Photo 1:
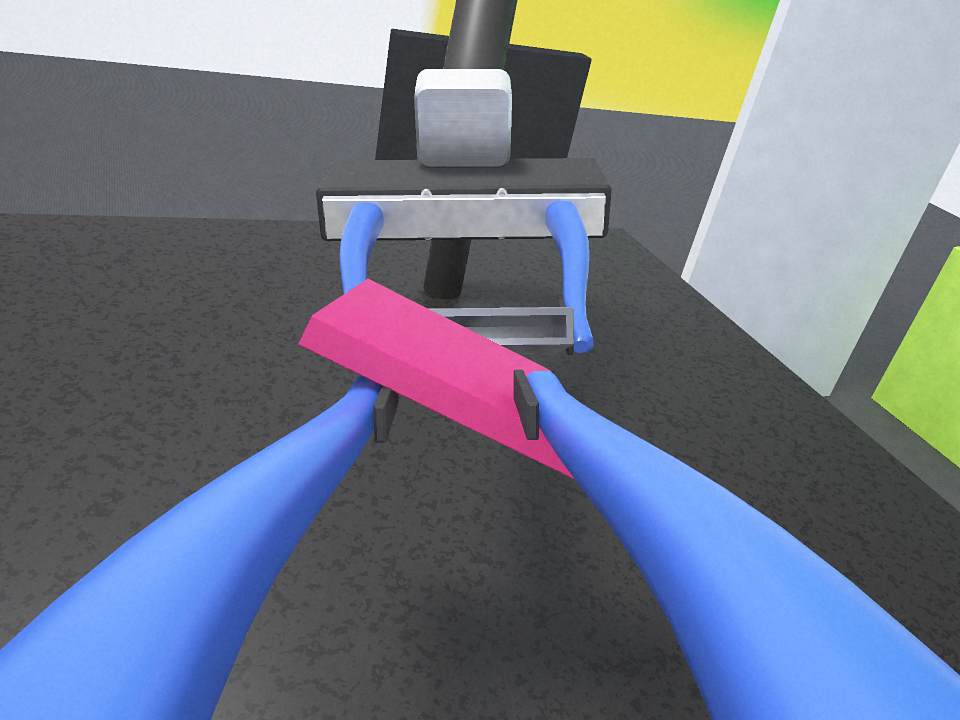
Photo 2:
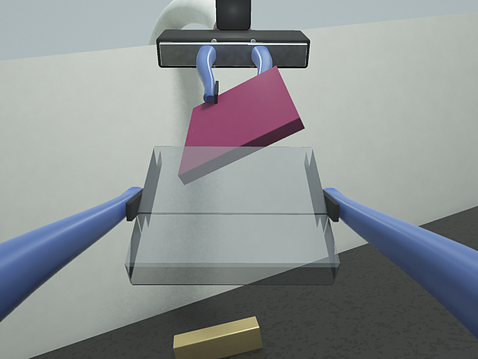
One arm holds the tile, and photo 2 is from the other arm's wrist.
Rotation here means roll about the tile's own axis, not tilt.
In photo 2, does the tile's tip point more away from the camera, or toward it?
Toward

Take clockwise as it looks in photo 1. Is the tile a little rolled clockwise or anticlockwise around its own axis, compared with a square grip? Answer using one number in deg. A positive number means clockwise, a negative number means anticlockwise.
+27.7

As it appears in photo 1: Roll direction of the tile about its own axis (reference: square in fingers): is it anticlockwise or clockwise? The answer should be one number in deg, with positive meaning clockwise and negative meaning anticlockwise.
+27.7
